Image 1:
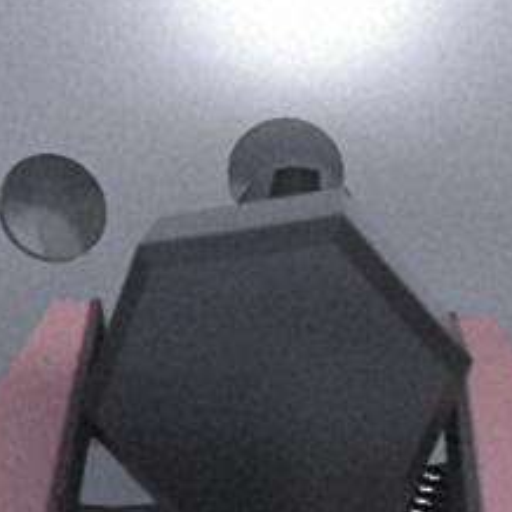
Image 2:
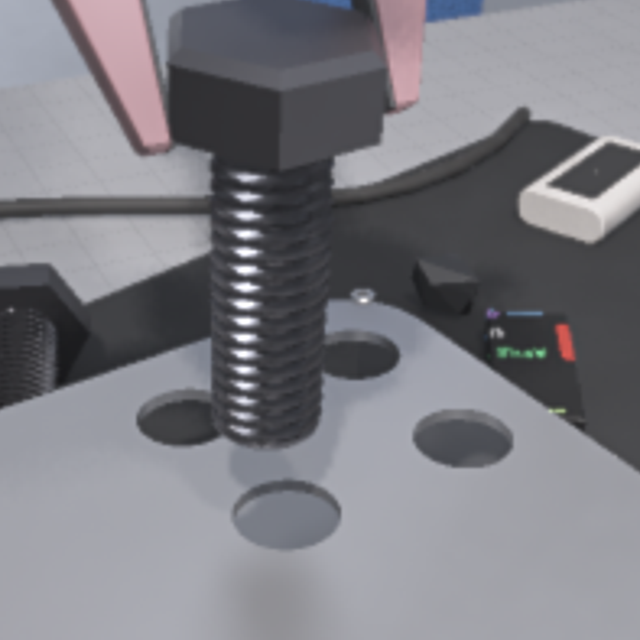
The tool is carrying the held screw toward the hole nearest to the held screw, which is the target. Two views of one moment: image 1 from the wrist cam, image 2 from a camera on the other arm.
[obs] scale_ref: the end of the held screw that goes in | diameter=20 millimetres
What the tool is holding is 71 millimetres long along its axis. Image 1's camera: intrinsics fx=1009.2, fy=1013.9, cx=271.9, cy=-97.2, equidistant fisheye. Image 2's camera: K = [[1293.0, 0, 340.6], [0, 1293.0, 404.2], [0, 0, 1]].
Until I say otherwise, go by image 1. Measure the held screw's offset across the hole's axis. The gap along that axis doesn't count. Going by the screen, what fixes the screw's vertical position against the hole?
Bring it higher

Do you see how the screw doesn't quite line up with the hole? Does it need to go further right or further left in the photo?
It needs to go further left.

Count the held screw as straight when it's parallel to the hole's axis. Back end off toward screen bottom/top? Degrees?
Toward screen top, 2°

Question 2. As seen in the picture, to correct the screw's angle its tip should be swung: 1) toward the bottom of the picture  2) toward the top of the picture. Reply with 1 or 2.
2

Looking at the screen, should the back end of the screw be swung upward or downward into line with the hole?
downward
